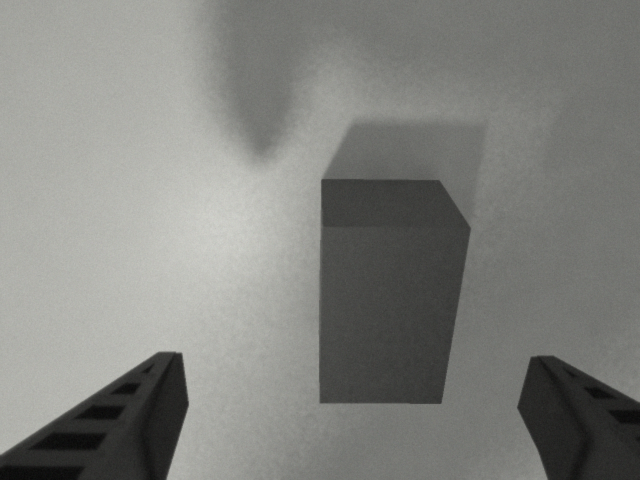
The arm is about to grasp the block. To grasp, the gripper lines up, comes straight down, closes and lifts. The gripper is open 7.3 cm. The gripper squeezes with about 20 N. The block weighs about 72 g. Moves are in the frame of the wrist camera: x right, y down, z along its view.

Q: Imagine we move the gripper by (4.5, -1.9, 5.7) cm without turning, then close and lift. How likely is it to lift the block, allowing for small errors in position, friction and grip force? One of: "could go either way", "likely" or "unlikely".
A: unlikely

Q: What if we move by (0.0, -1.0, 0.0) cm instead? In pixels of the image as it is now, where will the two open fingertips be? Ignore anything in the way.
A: (186, 330) and (523, 334)

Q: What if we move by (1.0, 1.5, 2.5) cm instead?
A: (249, 407) and (522, 410)

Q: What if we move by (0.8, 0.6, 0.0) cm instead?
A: (222, 403) and (558, 406)
